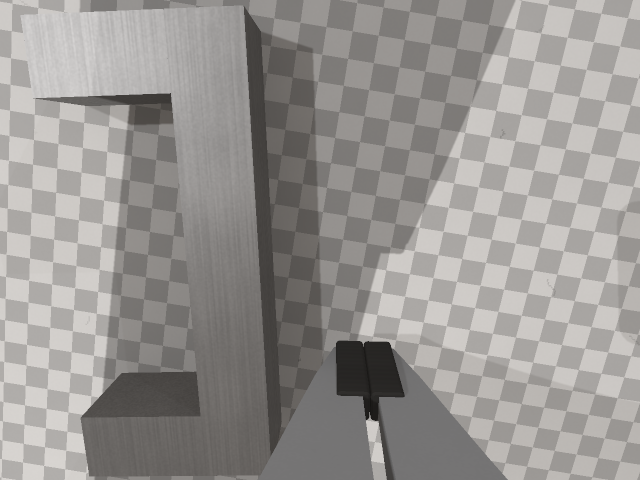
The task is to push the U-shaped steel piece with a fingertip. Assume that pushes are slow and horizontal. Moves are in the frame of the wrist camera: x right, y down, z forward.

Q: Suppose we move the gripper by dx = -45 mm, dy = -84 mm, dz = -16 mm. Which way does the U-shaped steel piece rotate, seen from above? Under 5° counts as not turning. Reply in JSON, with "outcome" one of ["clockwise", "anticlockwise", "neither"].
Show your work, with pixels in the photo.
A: The push goes from [362, 352] to [202, 57].
In the photo, it goes mostly up.
The center of mass is at [200, 254]. Projected to the push's height, it's at [194, 260].
The push's line passes right of the center of mass.
Pushing up, right of the center of mass, turns it counterclockwise.
Answer: {"outcome": "anticlockwise"}

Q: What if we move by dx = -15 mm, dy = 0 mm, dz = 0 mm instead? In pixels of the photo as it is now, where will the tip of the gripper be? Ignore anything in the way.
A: [312, 352]

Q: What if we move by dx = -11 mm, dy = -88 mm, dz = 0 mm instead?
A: [325, 63]

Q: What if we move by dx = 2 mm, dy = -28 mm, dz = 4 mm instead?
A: [369, 259]

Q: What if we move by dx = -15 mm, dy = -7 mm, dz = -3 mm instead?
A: [312, 329]

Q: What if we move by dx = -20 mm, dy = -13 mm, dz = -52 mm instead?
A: [283, 346]

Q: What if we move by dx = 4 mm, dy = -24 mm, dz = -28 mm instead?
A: [390, 281]
